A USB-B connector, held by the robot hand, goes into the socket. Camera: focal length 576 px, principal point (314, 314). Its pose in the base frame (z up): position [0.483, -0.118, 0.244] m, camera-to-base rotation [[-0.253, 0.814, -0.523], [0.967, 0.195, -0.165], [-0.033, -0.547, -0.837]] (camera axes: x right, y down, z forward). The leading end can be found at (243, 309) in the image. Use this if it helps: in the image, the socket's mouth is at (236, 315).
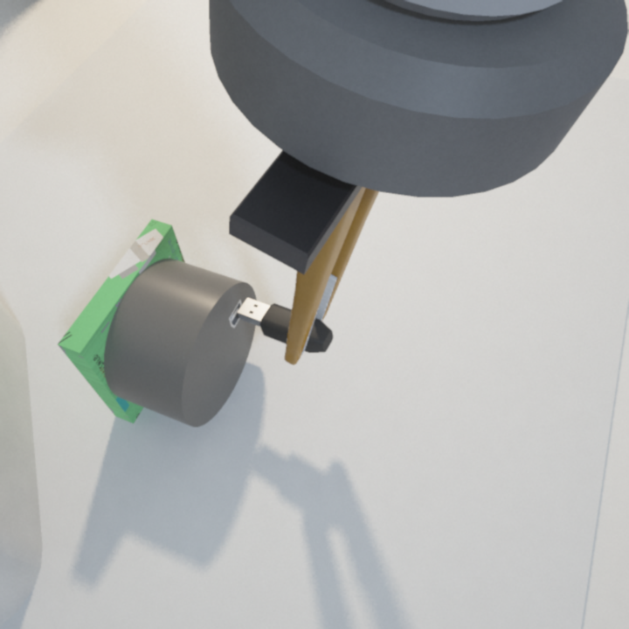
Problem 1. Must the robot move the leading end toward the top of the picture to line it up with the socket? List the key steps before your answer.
Leading end at (243, 309), socket at (236, 315)
Gap along the axis ≈ 4.4 mm
Pushed straight in, it lands at (234, 306)
Its miss has a component of 7.4 px toward the top of the picture
Scale that way ≈ 2.39 px/mm
Offset = 7.4 / 2.39 = 3.1 mm
Answer: No

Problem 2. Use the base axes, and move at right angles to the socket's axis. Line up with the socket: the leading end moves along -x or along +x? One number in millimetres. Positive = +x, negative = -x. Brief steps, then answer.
Move toward the bottom of the picture ≈ 3.1 mm, along [0.87, -0.12, -0.47]
Move to the far side ≈ 5.3 mm, along [-0.47, 0.07, -0.88]
x: 3.1 × 0.87 + 5.3 × -0.47 = 0.2 mm
Answer: 0.2

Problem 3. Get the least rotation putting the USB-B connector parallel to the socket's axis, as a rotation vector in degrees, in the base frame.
[-6, 1, 5]

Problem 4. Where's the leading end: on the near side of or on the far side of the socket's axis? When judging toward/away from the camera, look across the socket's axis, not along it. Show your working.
Leading end at (243, 309), socket at (236, 315)
Gap along the axis ≈ 4.4 mm
Pushed straight in, it lands at (234, 306)
Its miss has a component of 4.6 px to the near side
Scale that way ≈ 0.87 px/mm
Offset = 4.6 / 0.87 = 5.3 mm
Answer: Near side

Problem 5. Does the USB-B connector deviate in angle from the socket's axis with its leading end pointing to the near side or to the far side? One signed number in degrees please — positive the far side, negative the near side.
8

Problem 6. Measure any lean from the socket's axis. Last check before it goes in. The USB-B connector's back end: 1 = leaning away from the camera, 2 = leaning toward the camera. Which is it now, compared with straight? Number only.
2

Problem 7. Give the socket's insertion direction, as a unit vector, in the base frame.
[-0.14, -0.99, 0.00]

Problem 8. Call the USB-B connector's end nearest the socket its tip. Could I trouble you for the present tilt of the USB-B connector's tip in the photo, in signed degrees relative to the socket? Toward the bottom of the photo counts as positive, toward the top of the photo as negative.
-2°

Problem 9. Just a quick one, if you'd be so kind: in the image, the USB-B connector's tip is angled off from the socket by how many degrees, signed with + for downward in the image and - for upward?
-2°
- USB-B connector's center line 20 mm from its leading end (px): (285, 325)
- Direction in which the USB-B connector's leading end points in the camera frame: [-0.87, -0.31, 0.37]
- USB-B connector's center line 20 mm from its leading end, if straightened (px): (288, 324)
